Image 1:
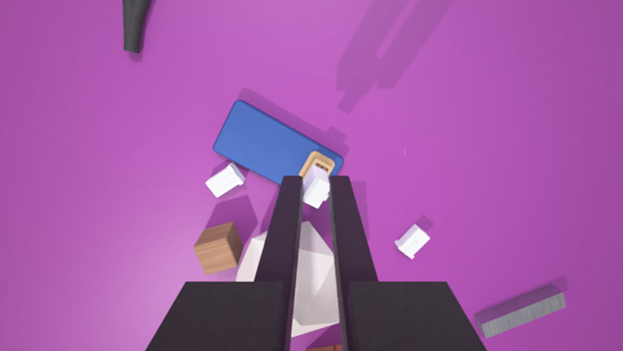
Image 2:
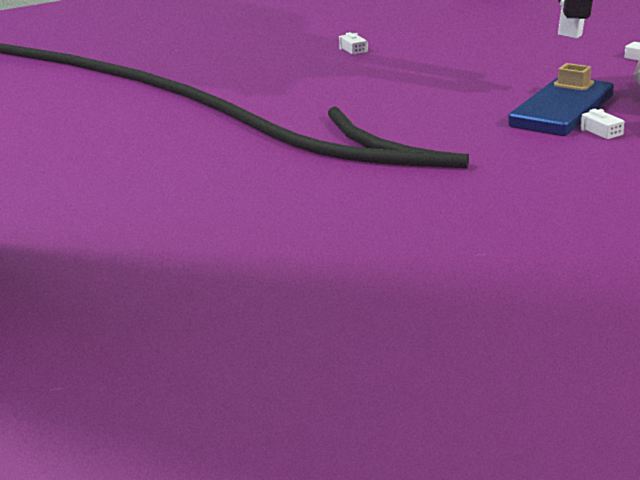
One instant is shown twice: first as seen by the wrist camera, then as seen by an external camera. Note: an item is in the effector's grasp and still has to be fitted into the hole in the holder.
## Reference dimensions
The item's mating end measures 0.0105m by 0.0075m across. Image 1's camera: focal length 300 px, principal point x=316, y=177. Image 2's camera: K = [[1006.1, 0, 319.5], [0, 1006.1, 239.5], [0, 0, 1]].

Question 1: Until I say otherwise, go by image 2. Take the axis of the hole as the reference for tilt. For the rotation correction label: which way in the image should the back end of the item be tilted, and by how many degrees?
Left, 5°

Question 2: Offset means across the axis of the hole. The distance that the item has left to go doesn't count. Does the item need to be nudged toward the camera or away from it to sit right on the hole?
Away from it

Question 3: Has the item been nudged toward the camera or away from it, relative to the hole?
Toward it

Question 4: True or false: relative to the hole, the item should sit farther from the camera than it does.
True

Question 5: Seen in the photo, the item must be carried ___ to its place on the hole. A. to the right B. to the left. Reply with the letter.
A
